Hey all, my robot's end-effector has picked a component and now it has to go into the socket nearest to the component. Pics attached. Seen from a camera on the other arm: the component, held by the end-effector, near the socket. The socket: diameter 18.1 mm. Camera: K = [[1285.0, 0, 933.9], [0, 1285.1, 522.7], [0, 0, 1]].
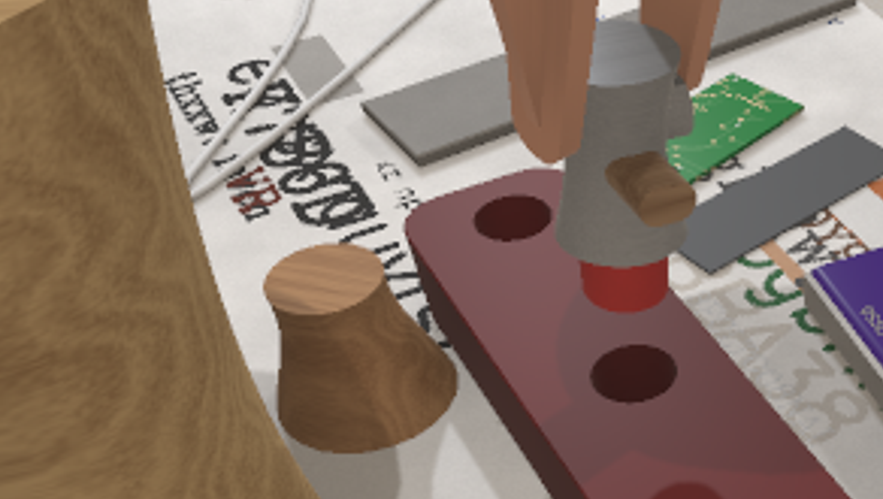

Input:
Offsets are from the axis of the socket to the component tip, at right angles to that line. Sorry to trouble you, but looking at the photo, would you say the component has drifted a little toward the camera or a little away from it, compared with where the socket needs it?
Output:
toward

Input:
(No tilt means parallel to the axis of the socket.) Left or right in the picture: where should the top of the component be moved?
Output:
Left

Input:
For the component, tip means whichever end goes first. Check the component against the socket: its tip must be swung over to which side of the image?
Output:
Right

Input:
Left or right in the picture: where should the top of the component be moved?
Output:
Left

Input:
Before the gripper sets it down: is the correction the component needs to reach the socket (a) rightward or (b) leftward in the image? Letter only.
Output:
b

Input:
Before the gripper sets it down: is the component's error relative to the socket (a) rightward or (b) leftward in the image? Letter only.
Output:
a

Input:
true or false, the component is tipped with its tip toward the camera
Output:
true
